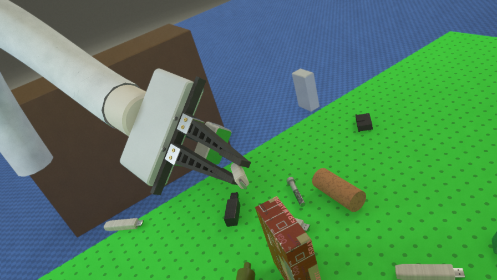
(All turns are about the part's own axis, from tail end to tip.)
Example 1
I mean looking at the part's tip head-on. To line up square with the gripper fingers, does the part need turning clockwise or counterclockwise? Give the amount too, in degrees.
Counterclockwise, 29 degrees

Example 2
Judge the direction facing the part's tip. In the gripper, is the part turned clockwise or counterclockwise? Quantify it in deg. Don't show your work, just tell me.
Clockwise, 29 degrees

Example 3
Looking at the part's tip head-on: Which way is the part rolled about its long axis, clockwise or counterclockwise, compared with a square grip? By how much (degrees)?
Clockwise, 29 degrees

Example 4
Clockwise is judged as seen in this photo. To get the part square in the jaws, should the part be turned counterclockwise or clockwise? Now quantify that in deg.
Counterclockwise, 29 degrees
